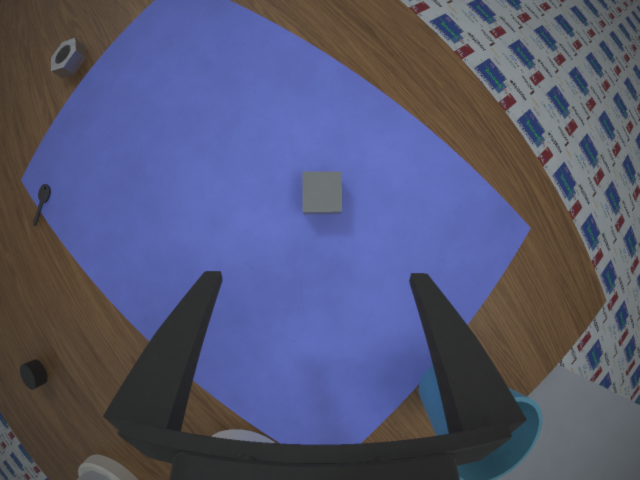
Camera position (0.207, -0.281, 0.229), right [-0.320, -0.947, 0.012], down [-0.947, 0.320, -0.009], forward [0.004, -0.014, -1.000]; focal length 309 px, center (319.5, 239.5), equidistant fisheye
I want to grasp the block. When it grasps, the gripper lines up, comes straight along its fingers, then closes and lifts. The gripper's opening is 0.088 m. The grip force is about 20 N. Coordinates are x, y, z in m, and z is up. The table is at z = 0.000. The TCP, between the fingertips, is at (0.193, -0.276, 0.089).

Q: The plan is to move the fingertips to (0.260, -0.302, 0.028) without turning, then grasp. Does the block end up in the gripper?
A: No.
